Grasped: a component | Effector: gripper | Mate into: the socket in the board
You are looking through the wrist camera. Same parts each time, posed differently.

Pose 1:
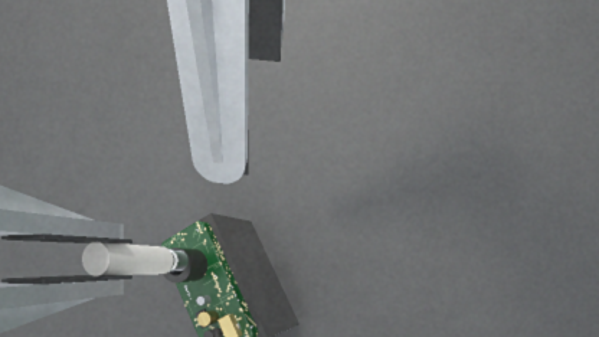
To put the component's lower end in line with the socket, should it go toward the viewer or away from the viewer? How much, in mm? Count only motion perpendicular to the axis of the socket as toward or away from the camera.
4 mm away
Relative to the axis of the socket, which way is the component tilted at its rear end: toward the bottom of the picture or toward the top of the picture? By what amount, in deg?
1° up

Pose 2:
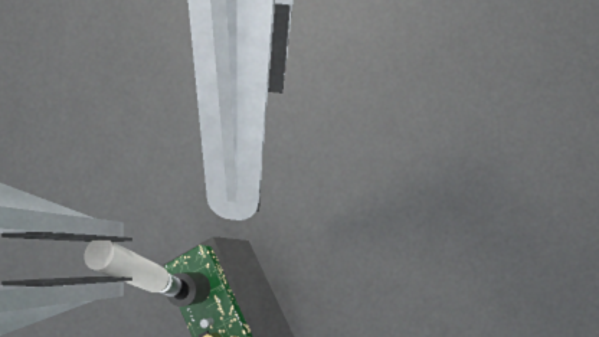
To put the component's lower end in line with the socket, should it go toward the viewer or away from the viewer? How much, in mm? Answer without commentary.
2 mm away
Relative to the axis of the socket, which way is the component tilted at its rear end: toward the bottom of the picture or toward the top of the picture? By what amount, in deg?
14° up

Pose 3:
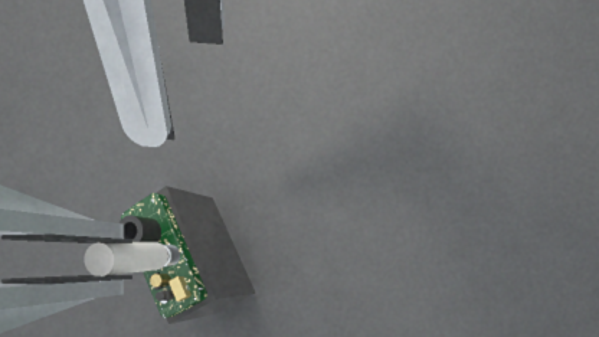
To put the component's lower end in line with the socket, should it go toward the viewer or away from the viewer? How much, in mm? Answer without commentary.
32 mm away
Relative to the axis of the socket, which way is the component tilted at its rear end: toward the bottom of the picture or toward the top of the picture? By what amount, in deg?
2° down

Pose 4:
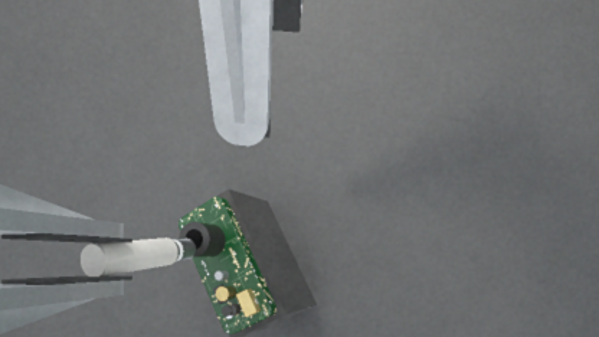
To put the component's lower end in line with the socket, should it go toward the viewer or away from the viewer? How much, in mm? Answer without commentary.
0 mm
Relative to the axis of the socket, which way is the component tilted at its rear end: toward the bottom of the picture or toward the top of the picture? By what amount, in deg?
6° down

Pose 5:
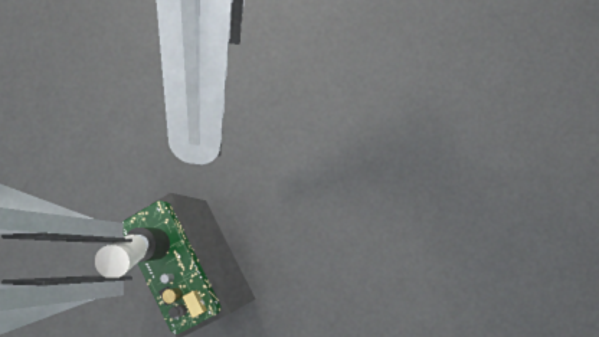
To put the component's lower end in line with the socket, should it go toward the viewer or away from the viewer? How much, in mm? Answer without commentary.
2 mm away
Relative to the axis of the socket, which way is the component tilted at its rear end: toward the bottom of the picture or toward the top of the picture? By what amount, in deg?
6° down

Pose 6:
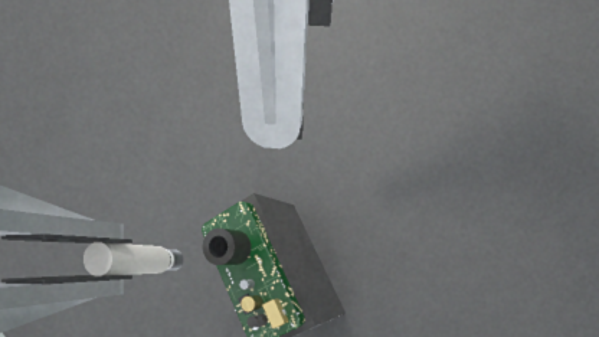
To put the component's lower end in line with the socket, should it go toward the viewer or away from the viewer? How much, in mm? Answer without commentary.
20 mm toward
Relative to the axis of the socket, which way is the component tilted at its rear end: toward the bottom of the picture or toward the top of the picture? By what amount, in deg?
1° up

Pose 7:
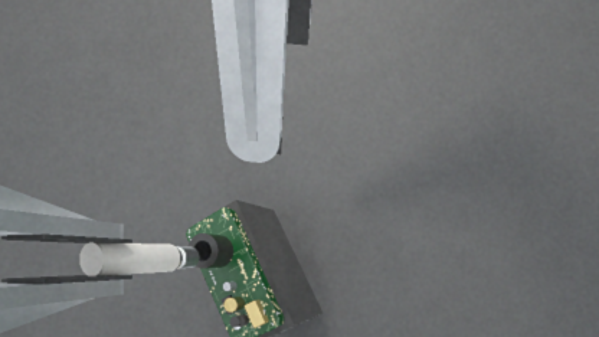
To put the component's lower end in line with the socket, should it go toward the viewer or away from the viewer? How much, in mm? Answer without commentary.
1 mm toward
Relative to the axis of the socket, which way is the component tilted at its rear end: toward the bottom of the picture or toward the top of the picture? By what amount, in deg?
1° down

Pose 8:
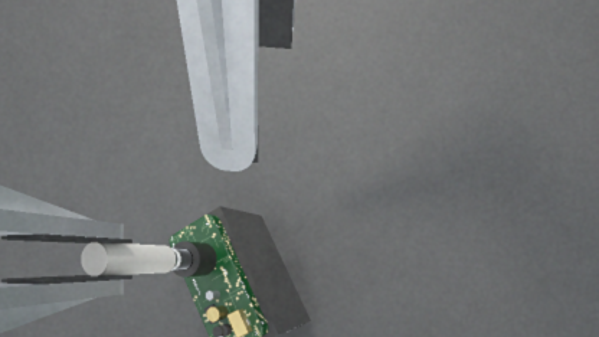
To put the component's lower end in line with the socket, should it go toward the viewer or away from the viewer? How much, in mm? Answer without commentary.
0 mm
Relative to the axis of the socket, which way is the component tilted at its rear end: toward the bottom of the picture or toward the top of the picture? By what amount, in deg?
0°
